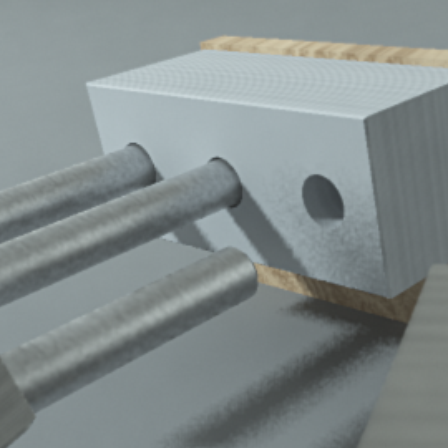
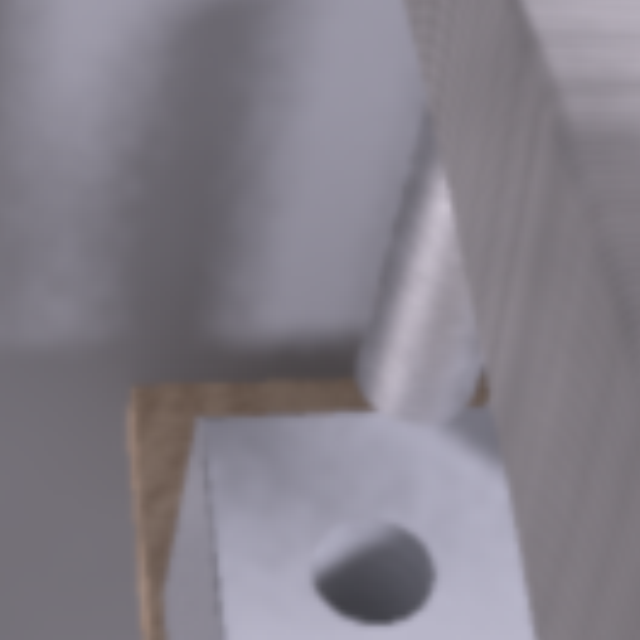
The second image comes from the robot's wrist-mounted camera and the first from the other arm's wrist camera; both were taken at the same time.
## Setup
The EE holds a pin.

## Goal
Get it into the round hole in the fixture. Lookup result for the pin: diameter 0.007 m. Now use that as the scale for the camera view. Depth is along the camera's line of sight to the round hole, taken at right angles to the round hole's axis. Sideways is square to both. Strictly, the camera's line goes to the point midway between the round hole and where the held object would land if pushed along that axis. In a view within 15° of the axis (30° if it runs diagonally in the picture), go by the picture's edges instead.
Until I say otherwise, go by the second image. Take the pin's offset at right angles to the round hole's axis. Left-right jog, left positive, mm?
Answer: -1.4 mm
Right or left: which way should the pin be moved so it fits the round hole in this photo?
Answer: right
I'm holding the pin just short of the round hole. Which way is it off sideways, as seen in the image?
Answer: Left.
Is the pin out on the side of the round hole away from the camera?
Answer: Yes
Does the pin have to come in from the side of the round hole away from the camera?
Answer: Yes
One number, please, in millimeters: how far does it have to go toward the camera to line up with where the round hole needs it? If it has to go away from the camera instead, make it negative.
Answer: +3.6 mm
